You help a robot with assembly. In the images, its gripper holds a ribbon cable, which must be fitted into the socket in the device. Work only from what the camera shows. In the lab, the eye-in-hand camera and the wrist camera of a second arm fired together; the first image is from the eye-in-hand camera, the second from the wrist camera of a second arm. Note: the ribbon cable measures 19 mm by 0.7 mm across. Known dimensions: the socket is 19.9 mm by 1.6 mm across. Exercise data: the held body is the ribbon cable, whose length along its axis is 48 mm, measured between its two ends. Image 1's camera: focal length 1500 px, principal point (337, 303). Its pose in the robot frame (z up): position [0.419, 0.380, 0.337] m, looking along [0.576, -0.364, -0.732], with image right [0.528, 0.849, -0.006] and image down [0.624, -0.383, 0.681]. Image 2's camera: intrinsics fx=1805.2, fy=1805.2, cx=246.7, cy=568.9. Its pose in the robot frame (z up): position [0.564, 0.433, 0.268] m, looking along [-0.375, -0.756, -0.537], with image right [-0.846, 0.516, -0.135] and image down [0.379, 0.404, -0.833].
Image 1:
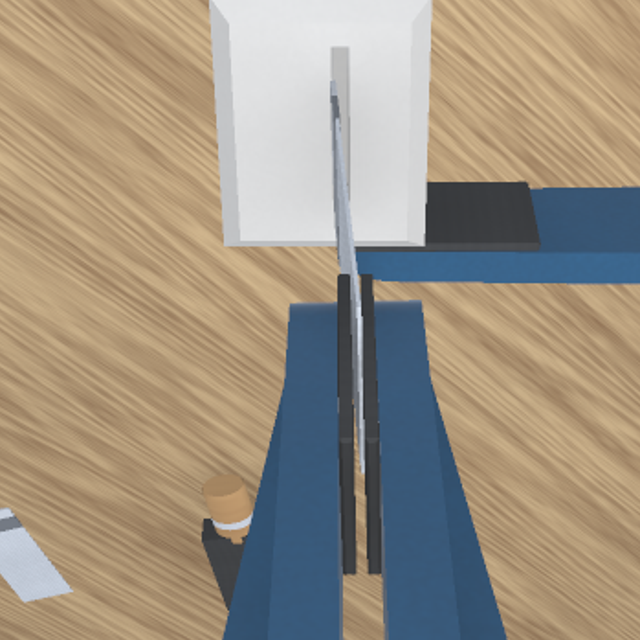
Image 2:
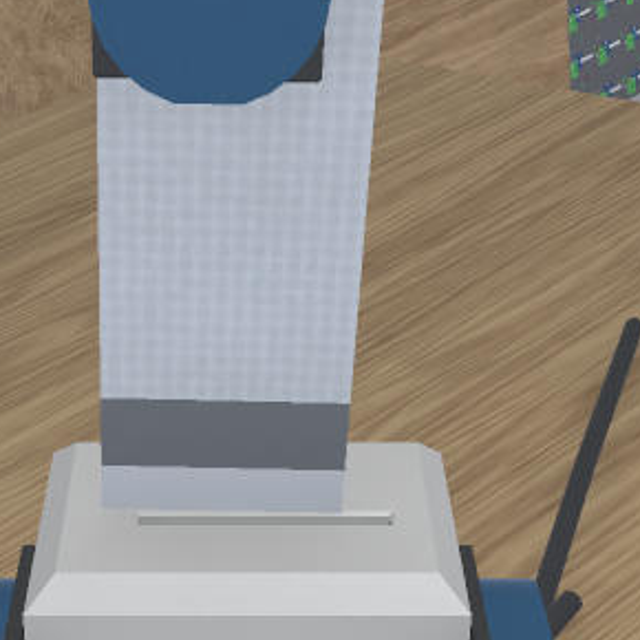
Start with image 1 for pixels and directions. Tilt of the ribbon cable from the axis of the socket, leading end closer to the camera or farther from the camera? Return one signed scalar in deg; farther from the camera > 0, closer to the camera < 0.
+2
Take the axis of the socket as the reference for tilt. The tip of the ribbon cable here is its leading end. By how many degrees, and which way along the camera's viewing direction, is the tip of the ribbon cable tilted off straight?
2° away from the camera
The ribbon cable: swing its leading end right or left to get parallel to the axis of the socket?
Right
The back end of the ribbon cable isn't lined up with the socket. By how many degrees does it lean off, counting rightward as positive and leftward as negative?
+4°
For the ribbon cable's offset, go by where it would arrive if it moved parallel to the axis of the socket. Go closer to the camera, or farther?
Closer.
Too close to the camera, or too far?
Too far.
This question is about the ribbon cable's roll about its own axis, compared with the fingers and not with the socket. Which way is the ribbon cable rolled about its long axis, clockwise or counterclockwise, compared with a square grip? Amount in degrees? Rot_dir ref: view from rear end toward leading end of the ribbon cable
0°
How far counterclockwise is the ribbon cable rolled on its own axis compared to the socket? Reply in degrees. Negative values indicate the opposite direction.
+1
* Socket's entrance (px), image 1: (340, 126)
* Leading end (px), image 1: (335, 154)
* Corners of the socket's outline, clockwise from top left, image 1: (332, 49), (346, 49), (347, 199), (334, 199)
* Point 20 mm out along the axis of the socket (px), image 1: (338, 217)
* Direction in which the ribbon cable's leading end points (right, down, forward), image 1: [-0.05, -0.54, 0.84]
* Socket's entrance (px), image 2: (264, 517)
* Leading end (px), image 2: (221, 508)
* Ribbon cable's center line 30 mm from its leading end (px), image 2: (234, 150)
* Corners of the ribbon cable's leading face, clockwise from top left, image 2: (103, 503), (339, 508), (339, 513), (103, 508)
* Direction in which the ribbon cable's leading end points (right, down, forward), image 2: [-0.04, 0.81, 0.59]
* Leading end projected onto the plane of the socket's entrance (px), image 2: (221, 513)
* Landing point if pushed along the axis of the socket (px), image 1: (335, 152)
